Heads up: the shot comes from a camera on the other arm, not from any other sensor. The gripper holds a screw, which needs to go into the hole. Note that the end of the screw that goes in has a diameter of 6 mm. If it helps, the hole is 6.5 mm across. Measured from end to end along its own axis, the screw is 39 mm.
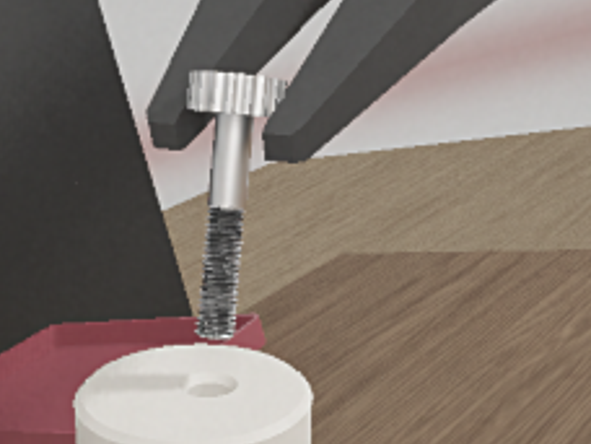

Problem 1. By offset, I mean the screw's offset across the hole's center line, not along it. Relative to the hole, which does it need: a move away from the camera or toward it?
toward

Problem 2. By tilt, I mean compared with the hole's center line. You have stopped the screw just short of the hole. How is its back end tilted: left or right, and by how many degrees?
Right, 6°

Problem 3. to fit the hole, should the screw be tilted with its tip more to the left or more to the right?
right

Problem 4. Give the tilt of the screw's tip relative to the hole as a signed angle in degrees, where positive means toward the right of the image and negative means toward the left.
-6°

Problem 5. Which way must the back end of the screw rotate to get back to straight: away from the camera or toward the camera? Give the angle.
Toward the camera, 10°

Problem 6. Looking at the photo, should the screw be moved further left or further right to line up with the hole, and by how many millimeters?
Further left, 1.1 mm

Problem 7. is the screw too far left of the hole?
no
